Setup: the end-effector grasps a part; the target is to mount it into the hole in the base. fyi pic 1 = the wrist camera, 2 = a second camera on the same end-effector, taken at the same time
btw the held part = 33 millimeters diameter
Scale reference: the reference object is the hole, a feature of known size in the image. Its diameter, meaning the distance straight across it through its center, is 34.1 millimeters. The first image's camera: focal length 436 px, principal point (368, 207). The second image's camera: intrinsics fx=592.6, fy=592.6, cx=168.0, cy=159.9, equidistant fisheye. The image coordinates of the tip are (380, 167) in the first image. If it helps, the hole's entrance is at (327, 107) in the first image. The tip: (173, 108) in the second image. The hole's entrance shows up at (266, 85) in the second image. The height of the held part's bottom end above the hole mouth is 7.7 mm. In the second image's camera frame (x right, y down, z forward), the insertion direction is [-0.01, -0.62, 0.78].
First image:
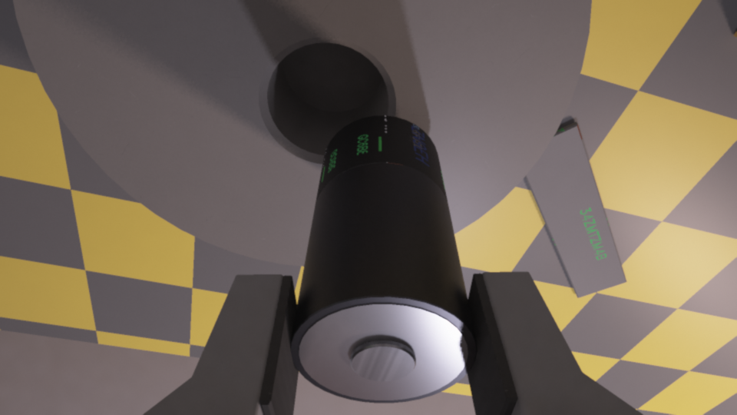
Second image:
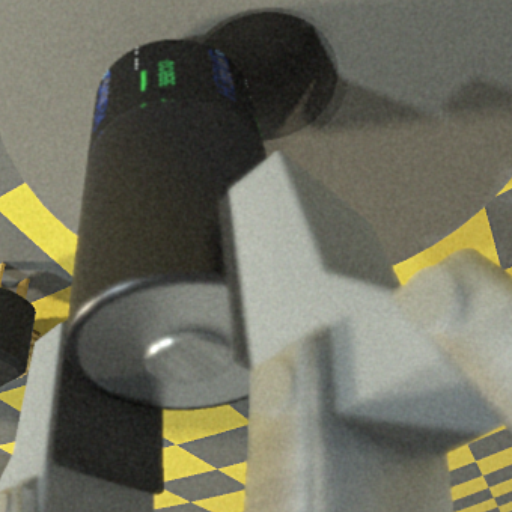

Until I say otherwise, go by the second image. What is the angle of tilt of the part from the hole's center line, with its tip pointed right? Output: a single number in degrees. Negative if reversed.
-1
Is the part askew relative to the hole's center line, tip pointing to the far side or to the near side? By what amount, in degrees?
far side, 1°
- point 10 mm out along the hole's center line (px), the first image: (325, 124)
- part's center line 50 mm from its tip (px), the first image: (382, 308)
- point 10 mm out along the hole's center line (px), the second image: (273, 109)
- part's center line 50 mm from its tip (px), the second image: (184, 292)
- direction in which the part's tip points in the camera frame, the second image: [-0.03, -0.61, 0.79]
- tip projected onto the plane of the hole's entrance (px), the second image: (172, 89)
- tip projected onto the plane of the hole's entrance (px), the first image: (380, 153)
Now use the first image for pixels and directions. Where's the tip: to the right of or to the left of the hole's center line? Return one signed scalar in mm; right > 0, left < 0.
15.4
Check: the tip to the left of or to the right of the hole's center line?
right
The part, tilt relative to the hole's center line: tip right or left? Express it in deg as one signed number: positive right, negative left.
2
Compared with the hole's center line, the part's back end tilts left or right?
left
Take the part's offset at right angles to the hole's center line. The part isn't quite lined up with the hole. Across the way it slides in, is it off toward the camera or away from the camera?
away
